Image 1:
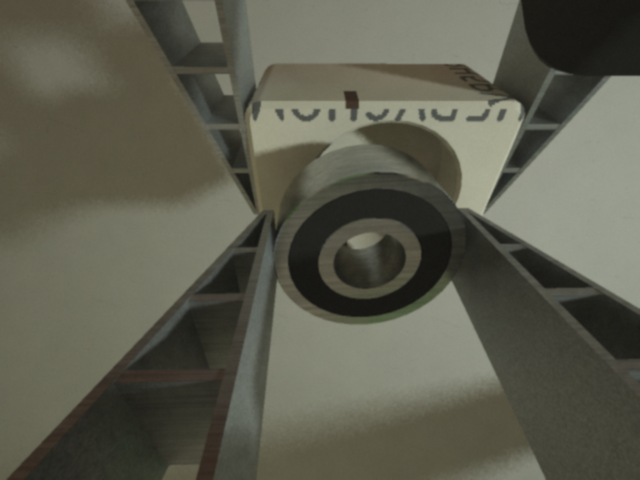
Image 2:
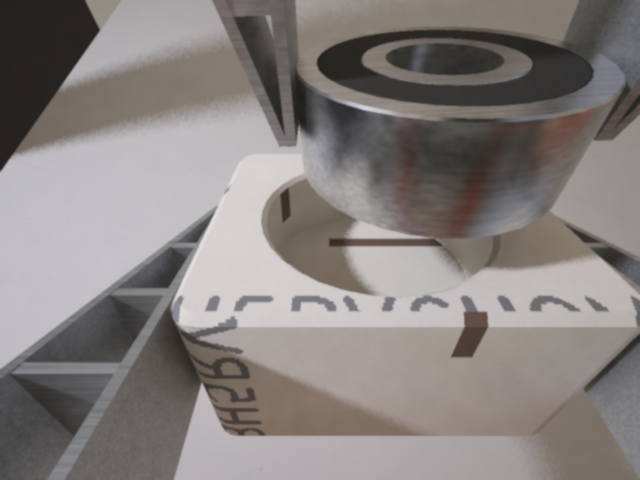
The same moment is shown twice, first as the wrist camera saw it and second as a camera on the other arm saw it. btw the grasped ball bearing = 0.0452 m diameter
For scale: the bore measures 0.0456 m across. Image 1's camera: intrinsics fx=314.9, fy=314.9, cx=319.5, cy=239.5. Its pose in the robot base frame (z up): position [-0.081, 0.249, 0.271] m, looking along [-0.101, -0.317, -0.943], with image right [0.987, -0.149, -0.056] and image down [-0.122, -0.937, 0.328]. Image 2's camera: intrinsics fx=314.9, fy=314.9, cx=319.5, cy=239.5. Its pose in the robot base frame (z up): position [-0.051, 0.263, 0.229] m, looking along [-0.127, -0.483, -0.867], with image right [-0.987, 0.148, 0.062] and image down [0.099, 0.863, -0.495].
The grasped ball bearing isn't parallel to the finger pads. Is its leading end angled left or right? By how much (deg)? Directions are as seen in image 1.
Left, 1 degree
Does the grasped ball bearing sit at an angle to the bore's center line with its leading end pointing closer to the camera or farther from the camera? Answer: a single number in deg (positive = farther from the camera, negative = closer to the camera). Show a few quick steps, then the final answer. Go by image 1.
Leading end at (359, 224)
10 mm back along its center line: (365, 245)
If it were straight, that would be at (363, 249)
The difference has a component of 2.6 px closer to the camera
At about 2.87 px/mm, that's 2.6 / 2.87 = 0.9 mm
Its tail end leans asin(0.9 / 10) = 5° that way, so its leading end points farther from the camera
=> 5
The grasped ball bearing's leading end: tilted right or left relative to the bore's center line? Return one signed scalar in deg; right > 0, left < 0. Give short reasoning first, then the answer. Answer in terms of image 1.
Leading end at (359, 224)
10 mm back along its center line: (365, 245)
If it were straight, that would be at (363, 249)
The difference has a component of 2.6 px right
At about 3.97 px/mm, that's 2.6 / 3.97 = 0.7 mm
Its tail end leans asin(0.7 / 10) = 4° that way, so its leading end points left
=> -4
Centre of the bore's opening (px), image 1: (380, 198)
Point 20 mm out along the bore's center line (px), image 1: (392, 241)
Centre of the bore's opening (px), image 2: (375, 211)
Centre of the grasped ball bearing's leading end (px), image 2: (422, 155)
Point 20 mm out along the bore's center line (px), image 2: (388, 111)
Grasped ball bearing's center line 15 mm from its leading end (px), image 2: (440, 68)
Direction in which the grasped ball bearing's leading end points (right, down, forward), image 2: [0.04, 0.72, 0.69]
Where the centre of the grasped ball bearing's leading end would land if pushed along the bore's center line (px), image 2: (411, 208)
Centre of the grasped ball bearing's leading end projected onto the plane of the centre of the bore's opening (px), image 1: (355, 200)
